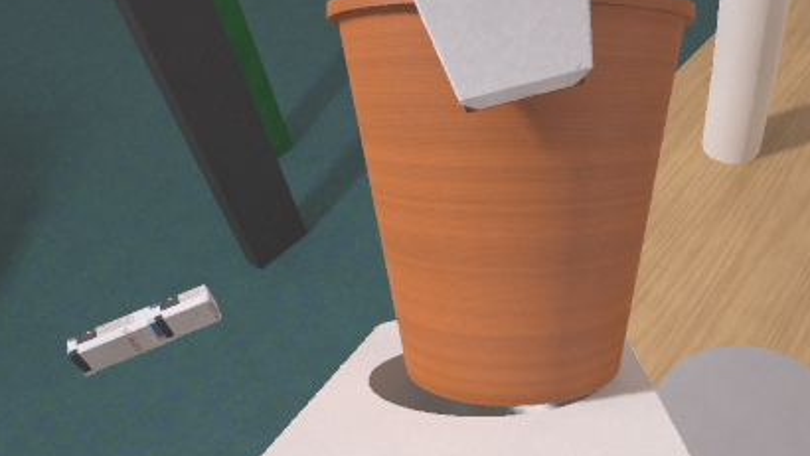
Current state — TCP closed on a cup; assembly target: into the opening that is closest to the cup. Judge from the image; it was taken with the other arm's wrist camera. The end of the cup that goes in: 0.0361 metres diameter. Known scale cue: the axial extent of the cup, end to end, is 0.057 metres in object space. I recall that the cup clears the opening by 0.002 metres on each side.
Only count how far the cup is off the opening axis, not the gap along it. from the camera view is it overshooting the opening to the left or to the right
to the right

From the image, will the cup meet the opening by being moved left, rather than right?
Yes

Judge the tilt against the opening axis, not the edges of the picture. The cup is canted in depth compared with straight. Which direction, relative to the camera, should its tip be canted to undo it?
Toward the camera

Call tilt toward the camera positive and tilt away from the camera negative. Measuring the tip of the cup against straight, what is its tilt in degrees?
-4.7°
